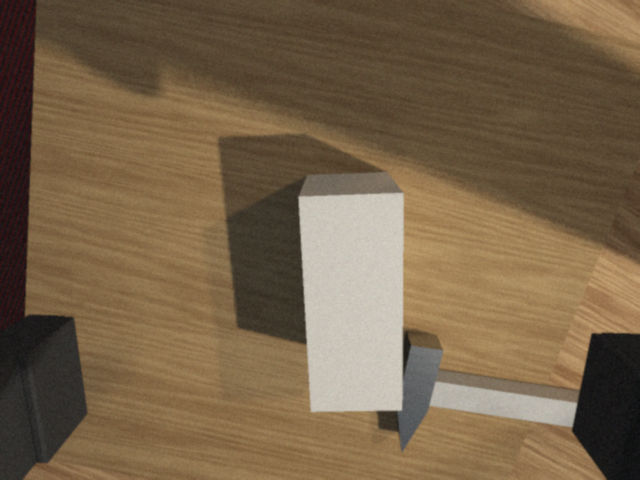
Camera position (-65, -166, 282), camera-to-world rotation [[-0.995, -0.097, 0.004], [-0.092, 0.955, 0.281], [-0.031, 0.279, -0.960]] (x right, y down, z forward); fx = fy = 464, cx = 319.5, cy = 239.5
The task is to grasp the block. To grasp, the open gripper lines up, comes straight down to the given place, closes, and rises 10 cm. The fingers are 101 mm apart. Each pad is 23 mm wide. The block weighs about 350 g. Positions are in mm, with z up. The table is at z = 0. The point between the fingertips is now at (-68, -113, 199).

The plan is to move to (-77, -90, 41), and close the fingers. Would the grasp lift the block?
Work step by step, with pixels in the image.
Open fingertips: (251, 248) and (437, 253)
Their height above the table: 41 mm
Way in: clear.
The fingers overlap it by 28 mm from their tips.
Width at the pads: 50 mm
Once gripped, the pads press on it about 5° from head-on.
Weight: about 350 g
Center of mass: (351, 284), 22 mm horizontally from the middle of where it's gripped
The pads can hold that.
Answer: Yes
